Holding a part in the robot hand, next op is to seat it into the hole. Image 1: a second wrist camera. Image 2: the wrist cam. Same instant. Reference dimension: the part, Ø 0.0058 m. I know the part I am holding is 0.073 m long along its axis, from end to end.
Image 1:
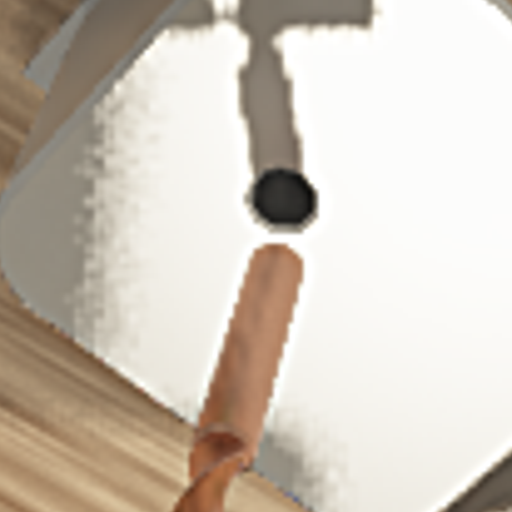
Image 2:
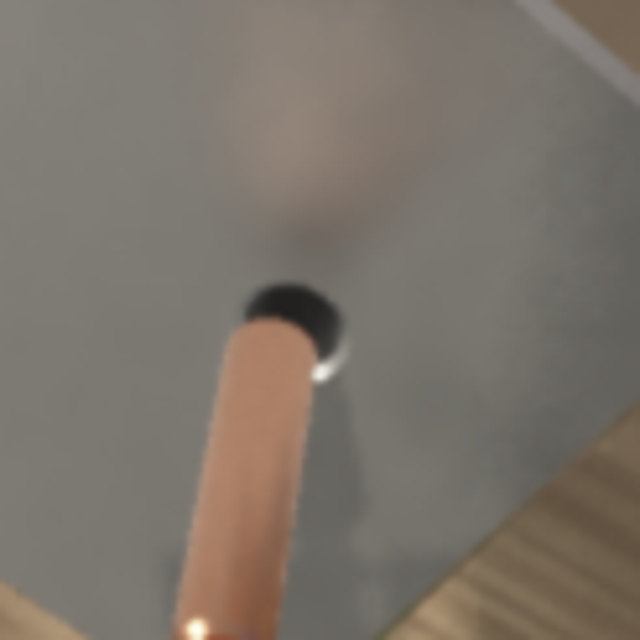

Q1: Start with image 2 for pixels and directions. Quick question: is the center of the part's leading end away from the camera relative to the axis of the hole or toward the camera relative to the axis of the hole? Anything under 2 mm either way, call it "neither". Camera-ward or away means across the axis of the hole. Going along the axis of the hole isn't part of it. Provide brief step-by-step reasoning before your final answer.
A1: Image 2: leading end at (272, 353), hole at (291, 333)
Image 1: leading end at (277, 264), hole at (282, 201)
Let g be the gap along the axis, d the offset away from image 2's camera, and s the offset to the right in image 2
s ≈ -0.9 mm
In image 2 it looks 1.6 mm out along the axis: 0.55 g + 0.84 d = 1.6
In image 1 it looks 6.2 mm out along the axis: 0.49 g - 0.87 d - 0.01 s = 6.2
Solving: g = 7.4 mm, d = -2.9 mm
Final answer: toward
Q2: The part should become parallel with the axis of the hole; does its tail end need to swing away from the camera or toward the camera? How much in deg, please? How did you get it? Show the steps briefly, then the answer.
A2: If it were straight, the part would be seen about 34° from end-on
It's seen about 33° from end-on
Its tail end leans 34 - 33 = 1° toward the camera, so its leading end points away from the camera
Final answer: away, 1 degree
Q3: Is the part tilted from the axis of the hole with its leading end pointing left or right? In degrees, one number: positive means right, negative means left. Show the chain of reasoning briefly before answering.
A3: Leading end at (272, 353)
20 mm back along its center line: (241, 534)
If it were straight, that would be at (229, 535)
The difference has a component of 11.1 px right
At about 17.09 px/mm, that's 11.1 / 17.09 = 0.6 mm
Its tail end leans asin(0.6 / 20) = 2° that way, so its leading end points left
Final answer: -2
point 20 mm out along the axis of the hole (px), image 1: (259, 302)
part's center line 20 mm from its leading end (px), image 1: (245, 373)
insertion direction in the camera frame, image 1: [0.00, -0.61, 0.79]
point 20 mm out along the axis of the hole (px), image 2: (252, 506)
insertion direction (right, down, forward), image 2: [0.00, -0.66, 0.75]
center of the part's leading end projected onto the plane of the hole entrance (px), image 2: (286, 293)
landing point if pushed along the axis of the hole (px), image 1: (285, 228)
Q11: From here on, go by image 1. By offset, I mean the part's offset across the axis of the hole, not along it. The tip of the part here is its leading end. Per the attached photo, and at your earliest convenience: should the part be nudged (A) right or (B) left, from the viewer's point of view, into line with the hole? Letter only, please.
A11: B
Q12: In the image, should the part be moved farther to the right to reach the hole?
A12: No
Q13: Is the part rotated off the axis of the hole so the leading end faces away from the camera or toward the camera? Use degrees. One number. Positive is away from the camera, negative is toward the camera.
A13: -1
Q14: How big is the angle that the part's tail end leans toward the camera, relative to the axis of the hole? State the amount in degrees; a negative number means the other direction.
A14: -1
